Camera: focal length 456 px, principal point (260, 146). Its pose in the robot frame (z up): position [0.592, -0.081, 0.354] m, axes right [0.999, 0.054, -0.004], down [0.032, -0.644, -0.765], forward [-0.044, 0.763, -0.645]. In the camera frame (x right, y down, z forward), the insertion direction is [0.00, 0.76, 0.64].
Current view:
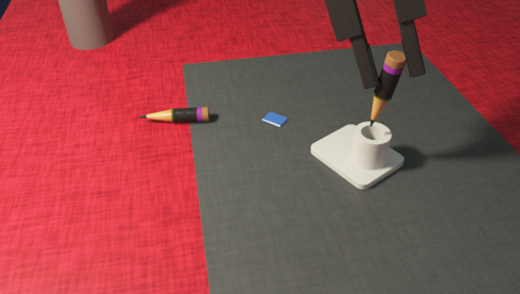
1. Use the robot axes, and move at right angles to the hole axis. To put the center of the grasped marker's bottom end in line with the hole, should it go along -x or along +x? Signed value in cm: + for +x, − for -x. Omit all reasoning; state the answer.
+0.50
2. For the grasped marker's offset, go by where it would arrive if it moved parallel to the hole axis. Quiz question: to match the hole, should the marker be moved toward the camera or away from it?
Away from it
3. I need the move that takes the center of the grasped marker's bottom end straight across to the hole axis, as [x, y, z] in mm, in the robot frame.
[5.0, 5.6, 0.0]
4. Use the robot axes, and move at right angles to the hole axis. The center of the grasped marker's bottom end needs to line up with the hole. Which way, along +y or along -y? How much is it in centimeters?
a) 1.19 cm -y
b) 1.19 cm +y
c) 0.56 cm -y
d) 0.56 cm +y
d
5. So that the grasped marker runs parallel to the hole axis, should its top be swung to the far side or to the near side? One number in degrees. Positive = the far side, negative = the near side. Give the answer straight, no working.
+4
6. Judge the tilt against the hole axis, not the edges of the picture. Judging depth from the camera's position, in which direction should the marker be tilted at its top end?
Away from the camera's position
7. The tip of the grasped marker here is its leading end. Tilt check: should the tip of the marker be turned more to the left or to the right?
right
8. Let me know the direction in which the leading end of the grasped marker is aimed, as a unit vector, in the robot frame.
[-0.11, 0.09, -0.99]
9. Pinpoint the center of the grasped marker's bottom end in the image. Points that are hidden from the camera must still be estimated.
(370, 126)
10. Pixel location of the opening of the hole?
(372, 132)
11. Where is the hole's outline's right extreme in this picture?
(385, 134)
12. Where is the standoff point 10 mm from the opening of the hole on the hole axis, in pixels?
(374, 125)
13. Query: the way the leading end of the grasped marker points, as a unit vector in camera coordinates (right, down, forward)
[-0.10, 0.69, 0.71]
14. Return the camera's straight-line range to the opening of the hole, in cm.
51.0 cm
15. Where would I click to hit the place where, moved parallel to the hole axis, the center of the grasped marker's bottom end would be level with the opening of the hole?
(368, 135)
